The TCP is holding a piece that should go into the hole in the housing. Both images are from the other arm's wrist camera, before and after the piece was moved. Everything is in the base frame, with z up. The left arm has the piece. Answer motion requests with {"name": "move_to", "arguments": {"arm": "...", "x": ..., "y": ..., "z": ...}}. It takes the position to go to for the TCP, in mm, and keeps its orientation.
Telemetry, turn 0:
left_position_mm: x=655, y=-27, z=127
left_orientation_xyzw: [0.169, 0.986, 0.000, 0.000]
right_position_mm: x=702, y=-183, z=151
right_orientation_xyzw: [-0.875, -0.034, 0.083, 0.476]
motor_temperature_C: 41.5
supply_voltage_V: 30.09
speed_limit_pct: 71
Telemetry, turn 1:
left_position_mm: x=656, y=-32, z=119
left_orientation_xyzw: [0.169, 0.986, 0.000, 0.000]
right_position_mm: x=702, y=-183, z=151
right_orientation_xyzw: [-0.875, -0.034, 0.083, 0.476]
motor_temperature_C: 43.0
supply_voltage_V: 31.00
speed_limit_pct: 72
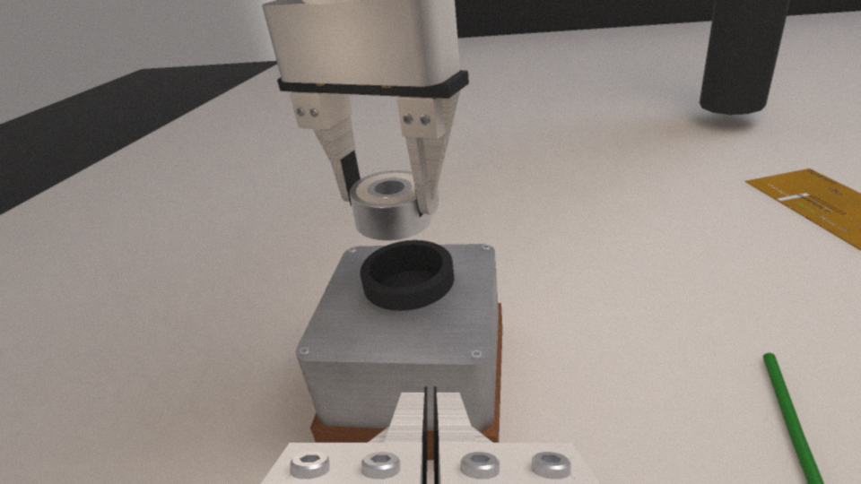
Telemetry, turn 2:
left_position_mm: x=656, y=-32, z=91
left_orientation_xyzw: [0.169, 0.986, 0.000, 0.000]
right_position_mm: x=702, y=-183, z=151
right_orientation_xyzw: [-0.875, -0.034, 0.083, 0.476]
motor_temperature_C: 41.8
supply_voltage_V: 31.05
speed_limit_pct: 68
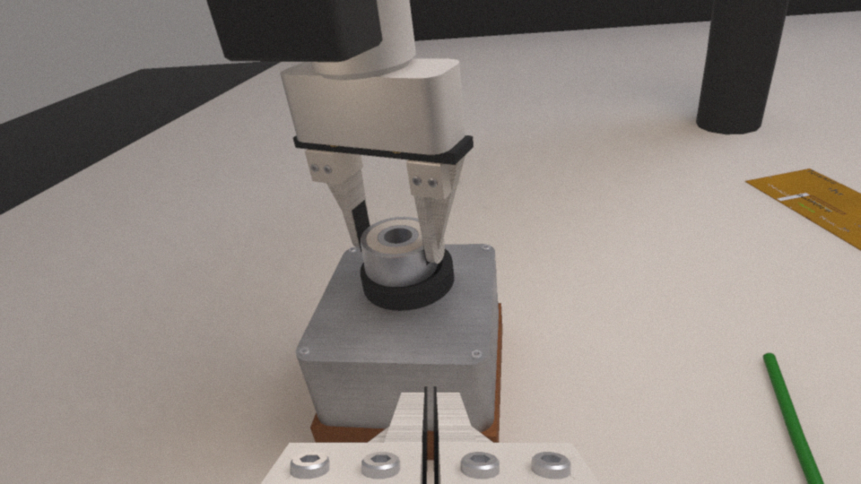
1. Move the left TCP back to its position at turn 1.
{"name": "move_to", "arguments": {"arm": "left", "x": 656, "y": -32, "z": 119}}
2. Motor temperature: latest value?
41.8 C
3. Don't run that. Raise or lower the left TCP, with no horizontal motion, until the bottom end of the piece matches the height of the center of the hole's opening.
{"name": "move_to", "arguments": {"arm": "left", "x": 656, "y": -32, "z": 90}}
